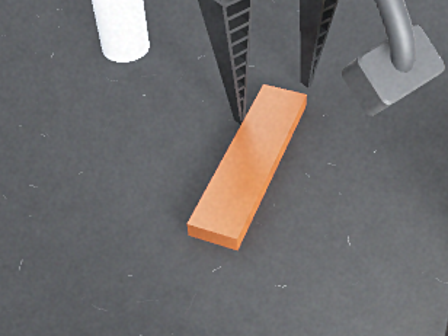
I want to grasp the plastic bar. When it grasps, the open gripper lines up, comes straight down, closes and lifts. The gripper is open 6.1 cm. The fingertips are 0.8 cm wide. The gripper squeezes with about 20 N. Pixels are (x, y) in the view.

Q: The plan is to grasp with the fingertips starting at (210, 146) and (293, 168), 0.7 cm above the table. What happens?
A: It's held firmly, and lifts cleanly.
